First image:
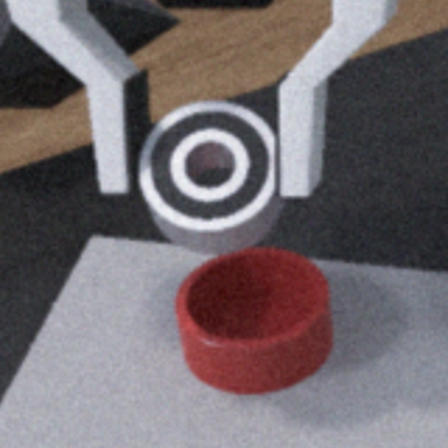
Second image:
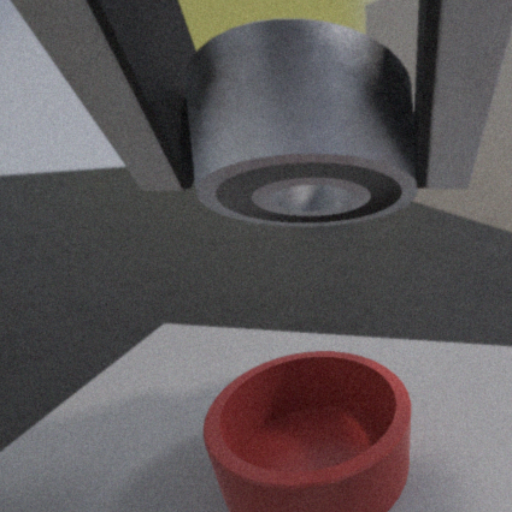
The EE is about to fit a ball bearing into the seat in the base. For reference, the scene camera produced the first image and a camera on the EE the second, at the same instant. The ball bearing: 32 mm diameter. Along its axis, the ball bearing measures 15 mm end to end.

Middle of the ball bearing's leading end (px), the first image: (217, 191)
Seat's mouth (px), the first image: (251, 295)
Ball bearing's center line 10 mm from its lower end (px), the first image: (212, 173)
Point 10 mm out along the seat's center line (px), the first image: (247, 264)
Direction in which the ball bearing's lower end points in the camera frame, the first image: [0.02, 0.32, 0.95]
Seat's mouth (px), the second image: (310, 403)
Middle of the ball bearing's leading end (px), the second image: (312, 199)
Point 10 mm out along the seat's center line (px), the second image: (304, 360)
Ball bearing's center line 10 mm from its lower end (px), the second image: (307, 131)
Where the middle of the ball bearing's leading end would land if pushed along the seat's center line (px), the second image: (331, 388)
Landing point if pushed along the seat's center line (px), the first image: (234, 307)
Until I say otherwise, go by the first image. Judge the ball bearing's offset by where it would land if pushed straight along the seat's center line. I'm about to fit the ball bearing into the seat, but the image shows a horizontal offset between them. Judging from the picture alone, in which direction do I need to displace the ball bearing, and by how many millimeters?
Right, 4.5 mm.
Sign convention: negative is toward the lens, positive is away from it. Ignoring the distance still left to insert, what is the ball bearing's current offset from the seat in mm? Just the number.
-3.6
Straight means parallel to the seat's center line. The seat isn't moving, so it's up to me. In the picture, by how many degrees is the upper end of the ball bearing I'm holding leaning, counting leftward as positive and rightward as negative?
2.8°
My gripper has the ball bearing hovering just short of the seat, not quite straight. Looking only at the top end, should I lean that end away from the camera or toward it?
Away from the camera.
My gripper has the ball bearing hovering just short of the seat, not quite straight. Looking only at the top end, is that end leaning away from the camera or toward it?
Toward the camera.
